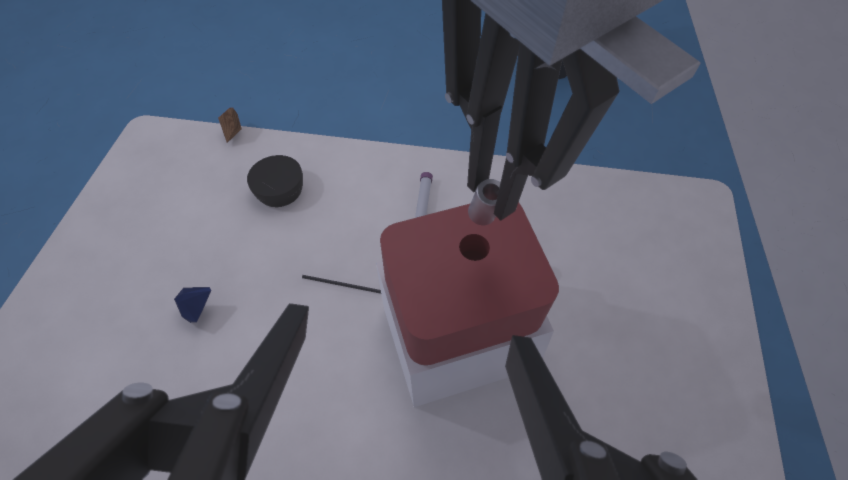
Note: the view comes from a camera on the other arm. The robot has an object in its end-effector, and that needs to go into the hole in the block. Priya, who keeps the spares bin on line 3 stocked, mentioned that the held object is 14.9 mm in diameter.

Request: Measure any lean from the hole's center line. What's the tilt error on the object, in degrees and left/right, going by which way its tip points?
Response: 7° left

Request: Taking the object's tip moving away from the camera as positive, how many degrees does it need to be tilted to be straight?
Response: -6°

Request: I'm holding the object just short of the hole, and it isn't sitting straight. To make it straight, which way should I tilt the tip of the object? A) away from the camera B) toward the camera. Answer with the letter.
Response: B

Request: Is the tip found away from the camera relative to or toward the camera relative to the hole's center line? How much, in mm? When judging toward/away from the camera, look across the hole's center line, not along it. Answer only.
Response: 0.7 mm away

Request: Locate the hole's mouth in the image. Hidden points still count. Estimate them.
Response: [474, 247]

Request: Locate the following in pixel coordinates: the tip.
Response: [481, 212]

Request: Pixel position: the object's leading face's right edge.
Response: [495, 215]

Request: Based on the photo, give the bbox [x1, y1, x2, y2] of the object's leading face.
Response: [468, 199, 495, 225]

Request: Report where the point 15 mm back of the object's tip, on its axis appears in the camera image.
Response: [488, 199]

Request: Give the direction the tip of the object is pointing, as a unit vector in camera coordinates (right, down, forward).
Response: [-0.11, 0.38, 0.92]

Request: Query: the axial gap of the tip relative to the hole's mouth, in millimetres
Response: 36.6

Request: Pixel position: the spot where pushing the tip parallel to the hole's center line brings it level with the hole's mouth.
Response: [475, 246]

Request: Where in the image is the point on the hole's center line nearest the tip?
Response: [480, 213]

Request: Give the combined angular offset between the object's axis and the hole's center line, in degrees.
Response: 9
